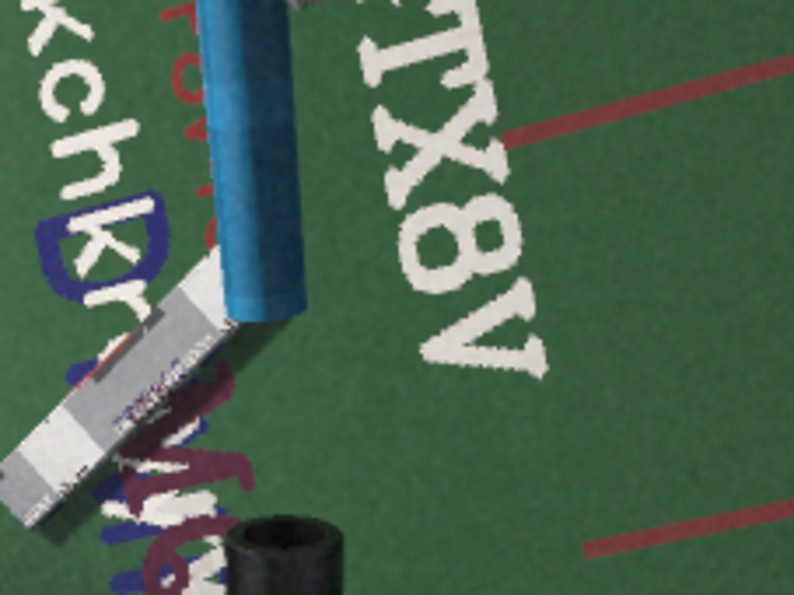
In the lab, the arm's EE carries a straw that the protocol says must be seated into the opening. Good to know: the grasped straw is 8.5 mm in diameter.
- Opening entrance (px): [284, 533]
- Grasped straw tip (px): [266, 310]
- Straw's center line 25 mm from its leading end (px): [244, 39]
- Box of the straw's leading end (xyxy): [225, 300, 307, 321]
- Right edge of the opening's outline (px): [326, 533]
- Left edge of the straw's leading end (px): [225, 314]
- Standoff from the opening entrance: 23.7 mm
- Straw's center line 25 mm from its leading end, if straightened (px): [266, 38]
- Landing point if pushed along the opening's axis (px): [267, 528]
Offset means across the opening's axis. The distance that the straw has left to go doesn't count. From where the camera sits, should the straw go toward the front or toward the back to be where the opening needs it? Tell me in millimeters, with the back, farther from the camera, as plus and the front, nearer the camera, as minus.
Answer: -1.8 mm
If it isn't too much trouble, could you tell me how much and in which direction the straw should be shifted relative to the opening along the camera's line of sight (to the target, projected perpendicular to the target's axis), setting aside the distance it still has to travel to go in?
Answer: 1.8 mm toward the camera
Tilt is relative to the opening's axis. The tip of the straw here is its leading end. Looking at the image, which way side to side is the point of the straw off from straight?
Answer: Right
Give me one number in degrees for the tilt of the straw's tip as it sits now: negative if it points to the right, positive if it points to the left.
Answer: -4°
